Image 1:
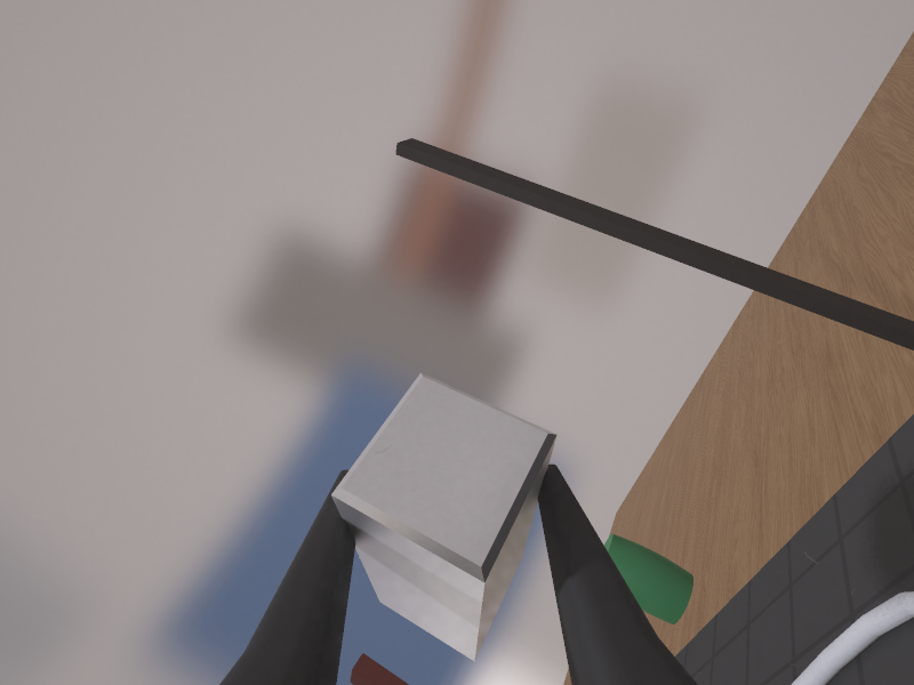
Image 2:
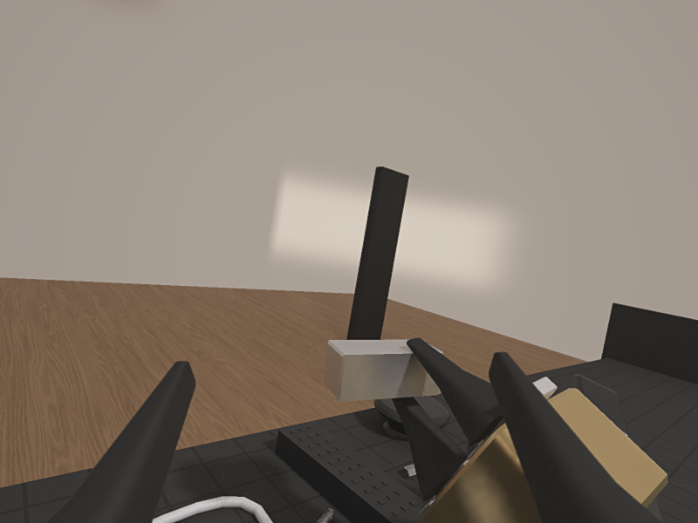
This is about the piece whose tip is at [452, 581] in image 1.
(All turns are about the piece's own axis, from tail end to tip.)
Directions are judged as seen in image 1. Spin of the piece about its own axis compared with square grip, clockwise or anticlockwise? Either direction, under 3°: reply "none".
Clockwise
